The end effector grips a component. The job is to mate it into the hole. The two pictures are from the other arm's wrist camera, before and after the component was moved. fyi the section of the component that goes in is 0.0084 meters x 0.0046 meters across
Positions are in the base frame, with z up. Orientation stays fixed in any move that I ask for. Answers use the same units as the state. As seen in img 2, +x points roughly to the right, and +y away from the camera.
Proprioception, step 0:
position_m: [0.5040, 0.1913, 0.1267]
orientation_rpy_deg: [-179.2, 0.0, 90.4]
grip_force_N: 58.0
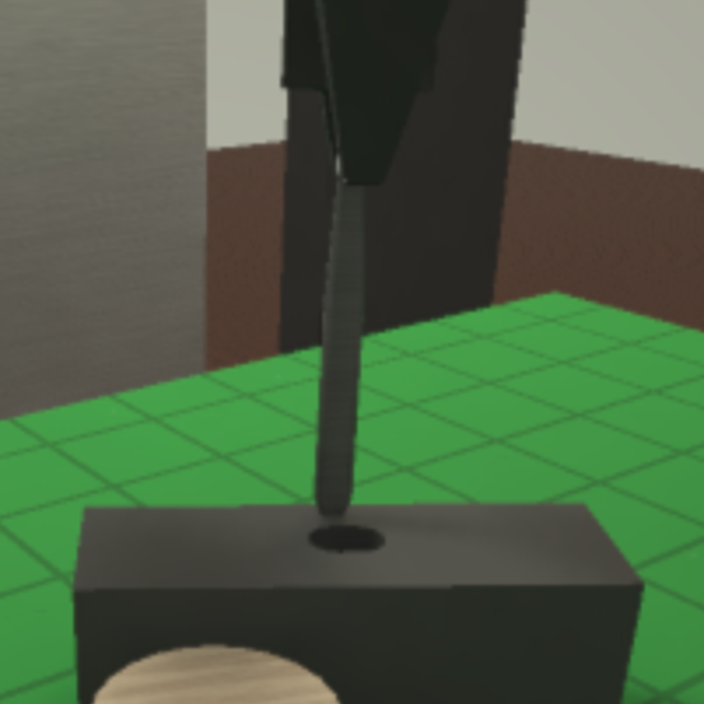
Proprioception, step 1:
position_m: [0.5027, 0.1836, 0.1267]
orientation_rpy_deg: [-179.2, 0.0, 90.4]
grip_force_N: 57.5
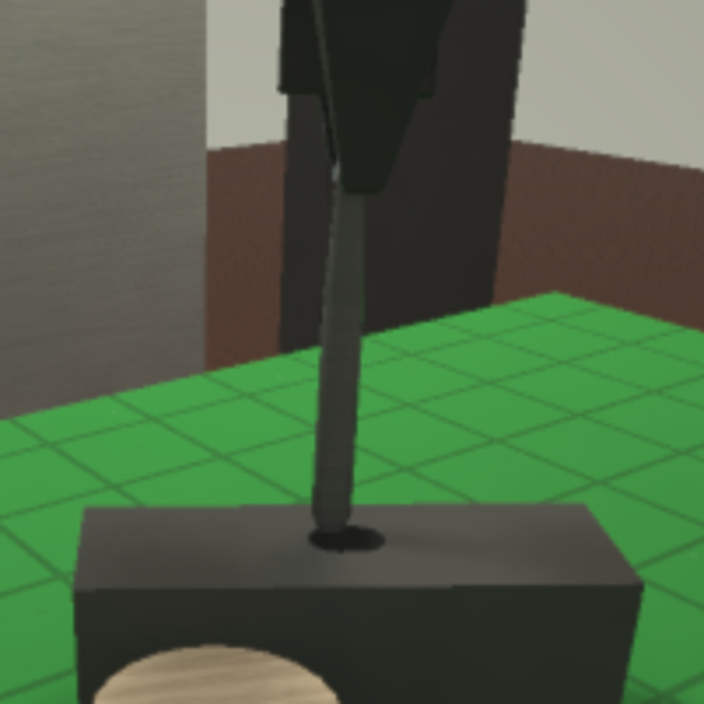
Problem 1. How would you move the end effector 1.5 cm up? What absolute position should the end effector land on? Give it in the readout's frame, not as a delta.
[0.5027, 0.1836, 0.1417]
